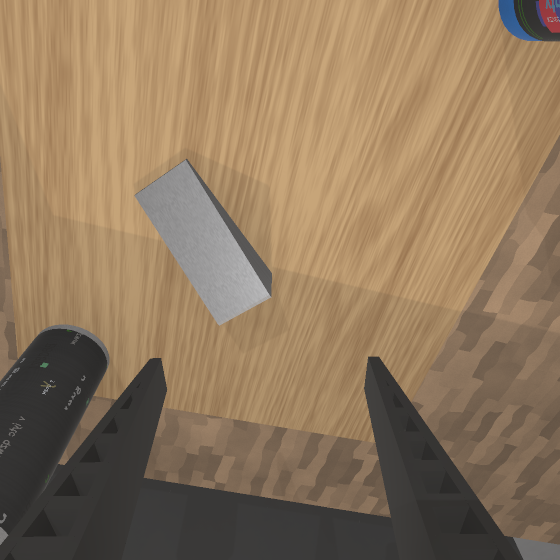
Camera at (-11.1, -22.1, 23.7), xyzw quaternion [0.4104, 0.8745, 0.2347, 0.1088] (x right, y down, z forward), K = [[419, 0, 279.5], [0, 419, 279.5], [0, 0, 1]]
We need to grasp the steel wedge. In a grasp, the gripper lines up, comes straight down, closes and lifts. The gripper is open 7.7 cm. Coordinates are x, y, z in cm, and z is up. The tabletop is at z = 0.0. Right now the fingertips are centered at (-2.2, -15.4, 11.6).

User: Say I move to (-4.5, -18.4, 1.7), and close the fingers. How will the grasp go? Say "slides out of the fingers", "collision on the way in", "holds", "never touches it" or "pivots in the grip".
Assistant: never touches it

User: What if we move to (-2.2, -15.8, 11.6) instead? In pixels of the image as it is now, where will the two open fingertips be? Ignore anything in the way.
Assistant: (155, 369) and (358, 367)

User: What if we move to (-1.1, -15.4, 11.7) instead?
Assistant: (149, 391) and (347, 390)

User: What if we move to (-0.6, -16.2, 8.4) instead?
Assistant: (147, 336) and (316, 335)

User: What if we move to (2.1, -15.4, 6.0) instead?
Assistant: (146, 348) and (290, 347)
